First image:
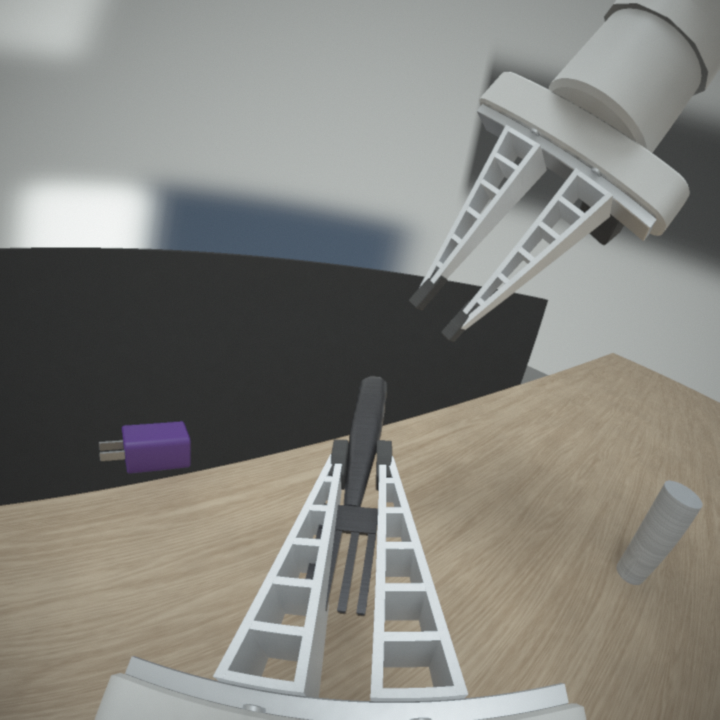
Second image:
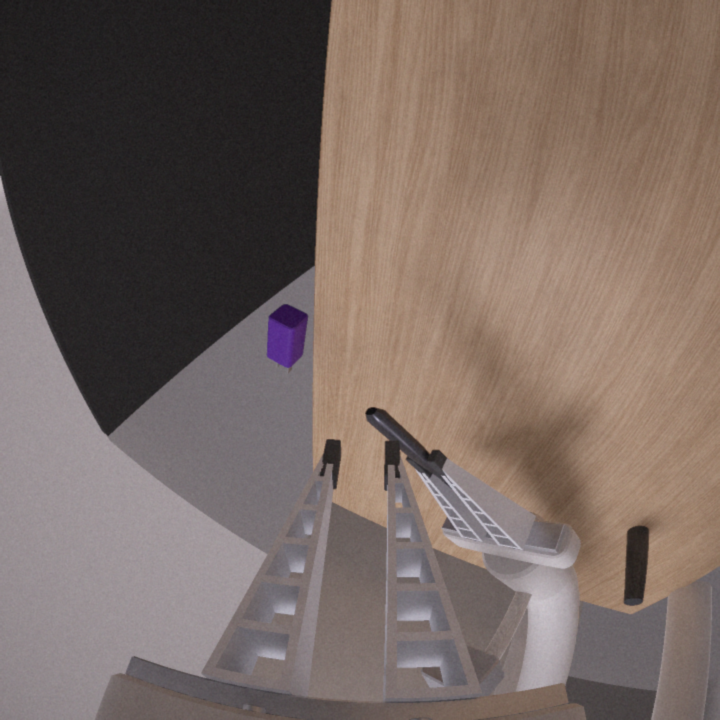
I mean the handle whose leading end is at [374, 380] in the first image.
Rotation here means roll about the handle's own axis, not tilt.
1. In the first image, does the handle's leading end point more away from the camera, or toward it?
away
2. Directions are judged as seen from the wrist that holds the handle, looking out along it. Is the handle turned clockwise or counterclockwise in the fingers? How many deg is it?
0.2° clockwise
